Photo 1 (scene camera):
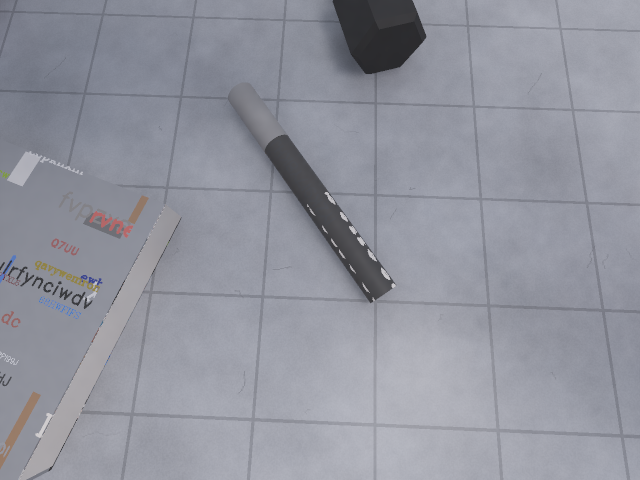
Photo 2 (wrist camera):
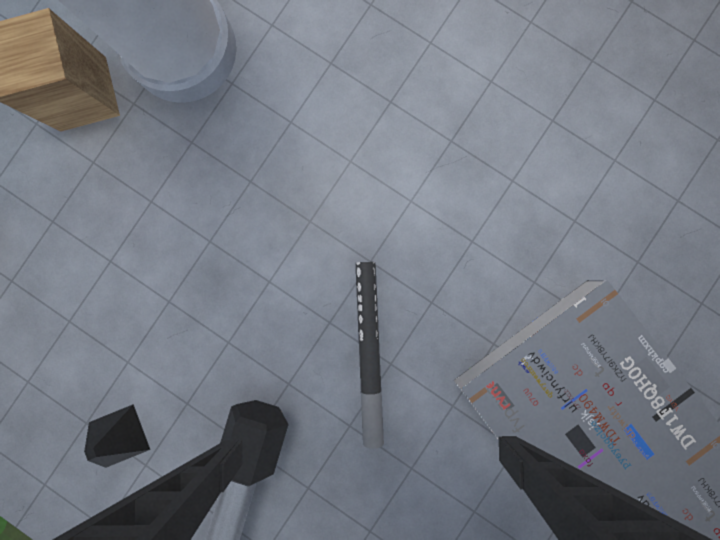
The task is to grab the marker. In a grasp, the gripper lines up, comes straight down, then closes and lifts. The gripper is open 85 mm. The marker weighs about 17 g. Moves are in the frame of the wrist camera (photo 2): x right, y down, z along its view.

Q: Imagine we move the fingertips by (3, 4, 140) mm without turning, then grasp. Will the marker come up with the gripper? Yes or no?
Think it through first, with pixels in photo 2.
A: Open fingertips: (311, 356) and (425, 354)
Their height above the table: 18 mm
Way in: clear.
Between the pads: nothing. They close 2 mm short of it.
Answer: No

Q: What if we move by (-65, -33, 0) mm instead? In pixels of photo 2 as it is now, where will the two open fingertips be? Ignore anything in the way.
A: (47, 352) and (300, 347)

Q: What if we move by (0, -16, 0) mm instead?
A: (242, 403) and (498, 399)

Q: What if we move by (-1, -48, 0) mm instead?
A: (238, 309) and (494, 304)

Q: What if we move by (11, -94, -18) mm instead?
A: (260, 152) and (564, 143)

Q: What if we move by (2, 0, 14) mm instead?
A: (261, 432) and (489, 429)
